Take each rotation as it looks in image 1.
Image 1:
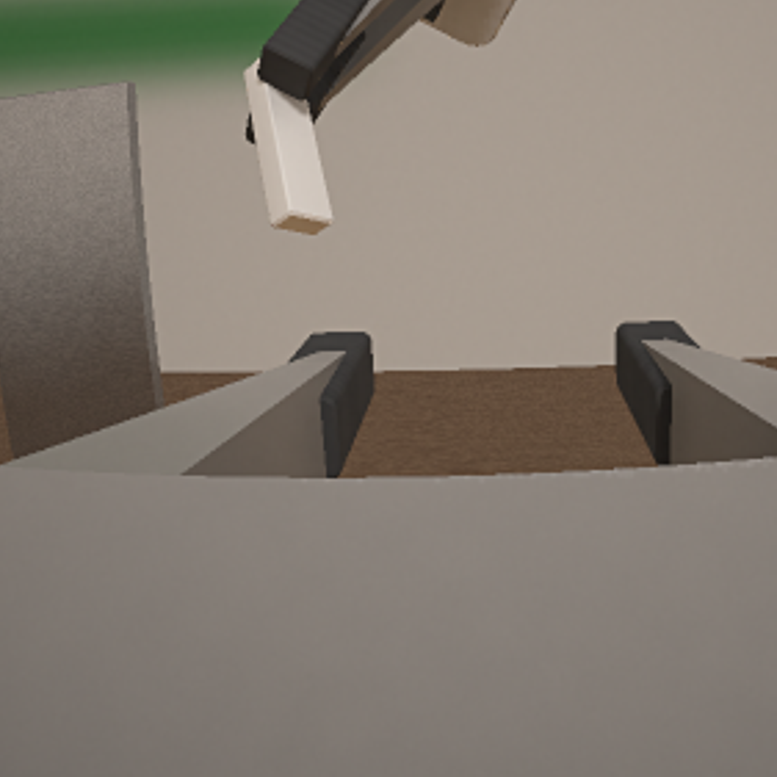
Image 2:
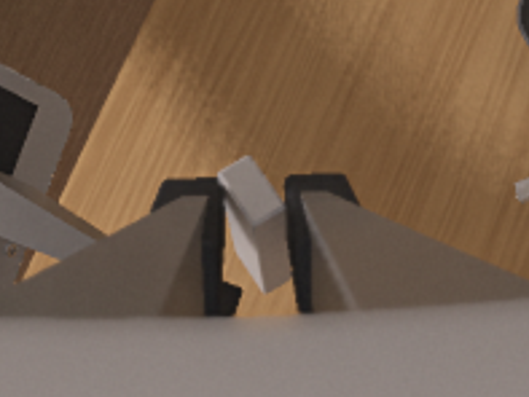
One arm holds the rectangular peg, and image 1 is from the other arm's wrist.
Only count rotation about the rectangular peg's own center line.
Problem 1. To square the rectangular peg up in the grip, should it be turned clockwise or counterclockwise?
counterclockwise
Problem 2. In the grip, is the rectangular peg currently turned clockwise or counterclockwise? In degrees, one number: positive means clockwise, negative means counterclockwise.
+30
